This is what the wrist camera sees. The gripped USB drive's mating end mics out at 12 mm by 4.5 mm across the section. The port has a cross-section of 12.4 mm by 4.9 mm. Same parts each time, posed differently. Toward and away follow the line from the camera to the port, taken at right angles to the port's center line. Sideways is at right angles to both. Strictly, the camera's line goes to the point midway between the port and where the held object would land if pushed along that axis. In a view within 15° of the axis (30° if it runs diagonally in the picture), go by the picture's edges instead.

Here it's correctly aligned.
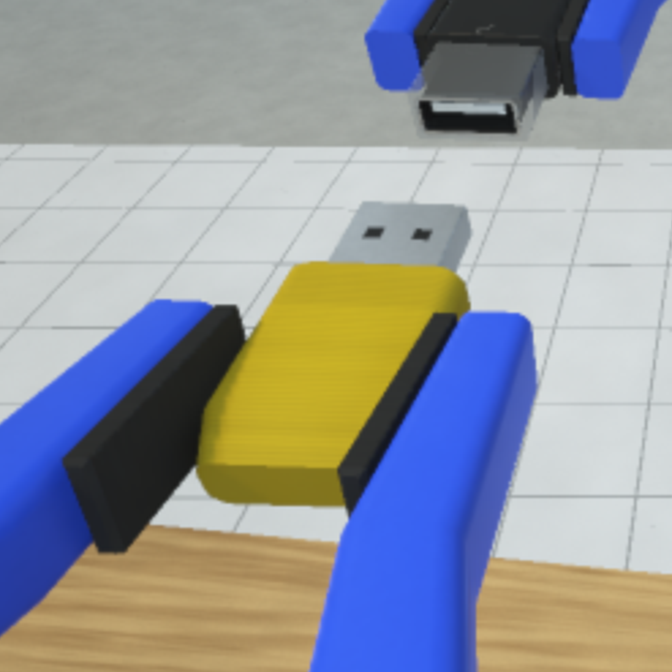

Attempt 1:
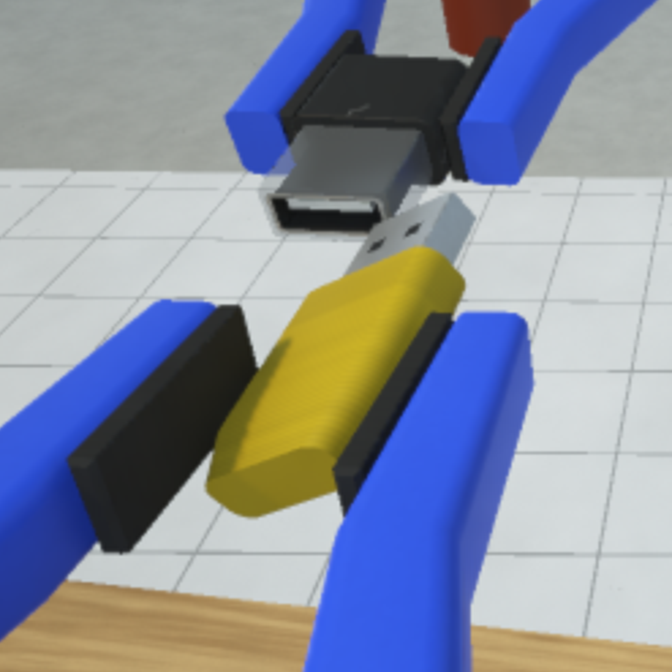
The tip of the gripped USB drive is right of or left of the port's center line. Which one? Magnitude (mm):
right, 9.4 mm

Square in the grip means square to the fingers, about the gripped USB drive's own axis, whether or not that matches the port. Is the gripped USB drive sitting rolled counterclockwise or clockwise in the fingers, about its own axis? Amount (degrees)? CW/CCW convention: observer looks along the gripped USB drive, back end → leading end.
counterclockwise, 29 deg

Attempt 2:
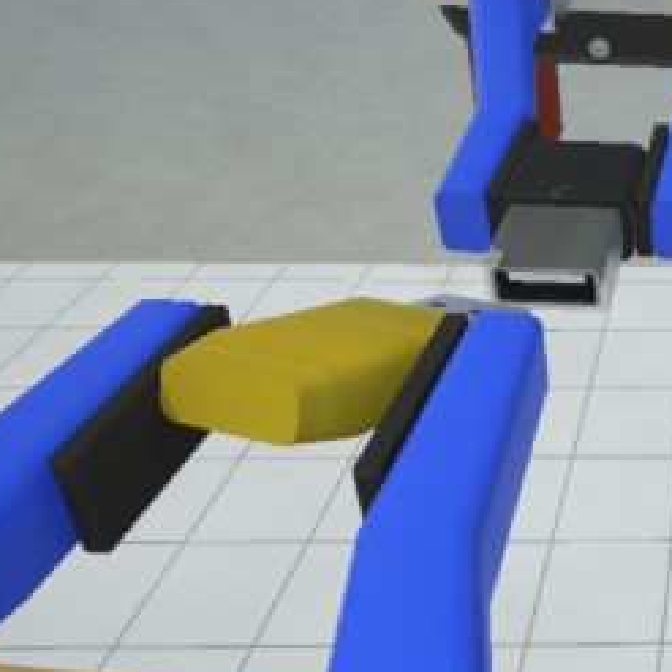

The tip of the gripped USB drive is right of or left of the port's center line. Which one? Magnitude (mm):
left, 5.3 mm

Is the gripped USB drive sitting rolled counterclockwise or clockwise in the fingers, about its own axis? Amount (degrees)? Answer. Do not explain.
clockwise, 4 deg

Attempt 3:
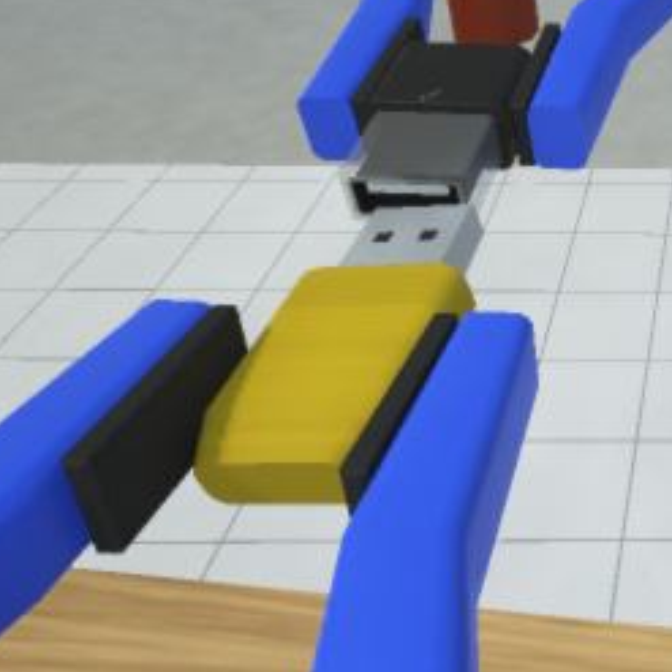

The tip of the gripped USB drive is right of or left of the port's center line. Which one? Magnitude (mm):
right, 3.4 mm

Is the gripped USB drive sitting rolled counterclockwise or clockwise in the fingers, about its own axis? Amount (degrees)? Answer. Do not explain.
counterclockwise, 8 deg

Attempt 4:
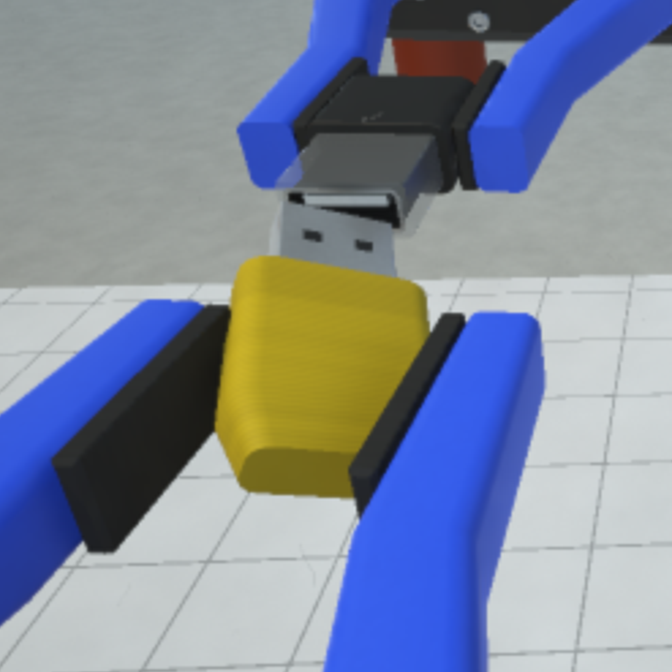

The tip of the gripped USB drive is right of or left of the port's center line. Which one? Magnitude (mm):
left, 0.1 mm

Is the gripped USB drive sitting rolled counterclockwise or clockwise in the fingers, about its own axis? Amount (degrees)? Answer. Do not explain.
clockwise, 29 deg

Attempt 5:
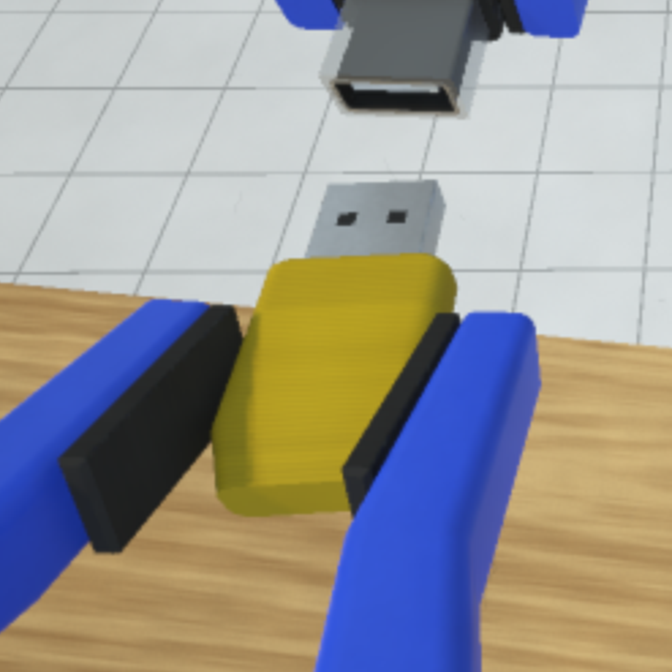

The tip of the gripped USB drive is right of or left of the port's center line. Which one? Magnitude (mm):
right, 2.1 mm

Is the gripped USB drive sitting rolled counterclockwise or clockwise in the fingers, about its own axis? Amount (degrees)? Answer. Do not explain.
counterclockwise, 1 deg

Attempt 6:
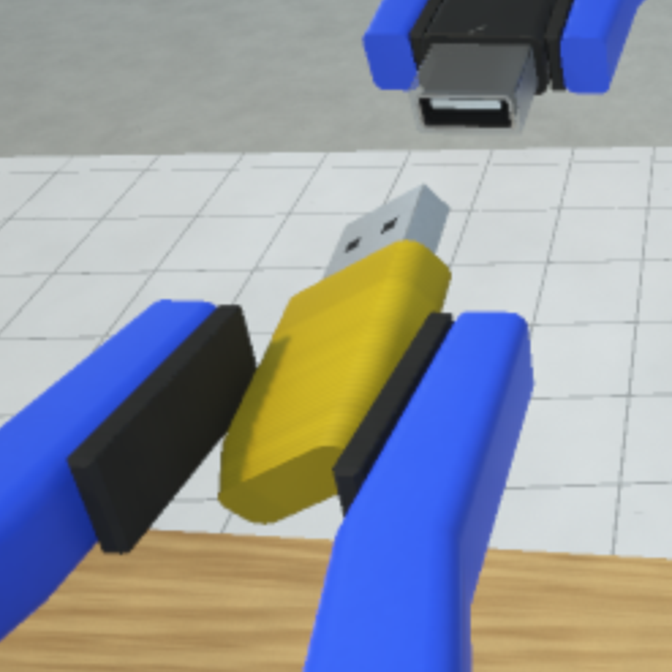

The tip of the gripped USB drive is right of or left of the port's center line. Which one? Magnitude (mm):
left, 2.4 mm

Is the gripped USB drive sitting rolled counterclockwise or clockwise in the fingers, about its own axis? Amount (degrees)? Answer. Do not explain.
counterclockwise, 31 deg

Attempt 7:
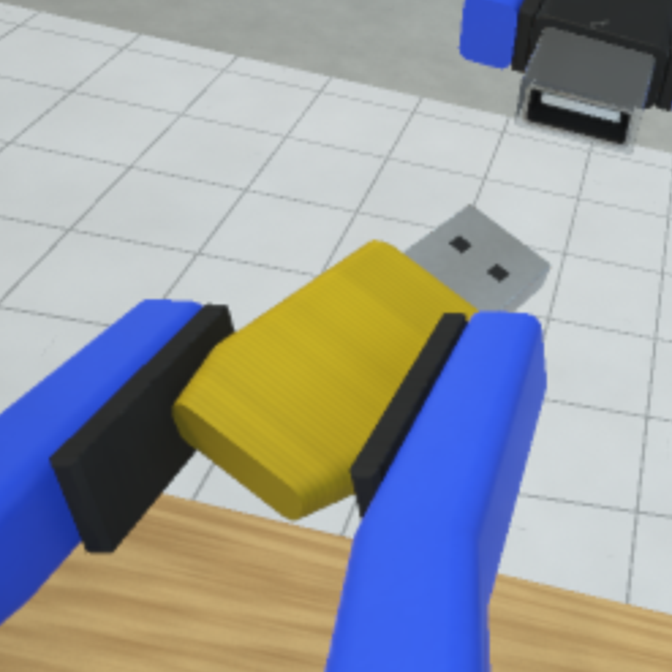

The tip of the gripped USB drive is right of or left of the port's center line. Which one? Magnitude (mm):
left, 2.8 mm

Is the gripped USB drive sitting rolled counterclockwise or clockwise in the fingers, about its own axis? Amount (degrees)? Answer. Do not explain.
clockwise, 26 deg
